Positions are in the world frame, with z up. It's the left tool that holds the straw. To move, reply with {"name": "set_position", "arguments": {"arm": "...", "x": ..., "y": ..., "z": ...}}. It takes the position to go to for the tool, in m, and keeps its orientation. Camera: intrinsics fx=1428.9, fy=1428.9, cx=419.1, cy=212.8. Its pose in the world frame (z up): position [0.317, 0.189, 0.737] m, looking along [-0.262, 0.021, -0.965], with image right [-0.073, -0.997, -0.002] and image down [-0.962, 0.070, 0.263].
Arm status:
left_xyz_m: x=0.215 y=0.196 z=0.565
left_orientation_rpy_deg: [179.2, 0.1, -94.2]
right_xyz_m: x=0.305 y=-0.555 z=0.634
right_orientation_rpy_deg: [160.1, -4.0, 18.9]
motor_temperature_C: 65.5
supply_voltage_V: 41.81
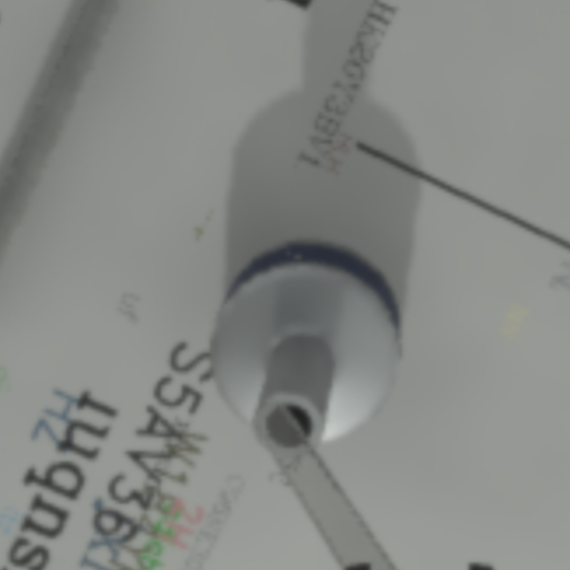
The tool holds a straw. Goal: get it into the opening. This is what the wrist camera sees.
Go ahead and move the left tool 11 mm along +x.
{"name": "set_position", "arguments": {"arm": "left", "x": 0.226, "y": 0.196, "z": 0.565}}
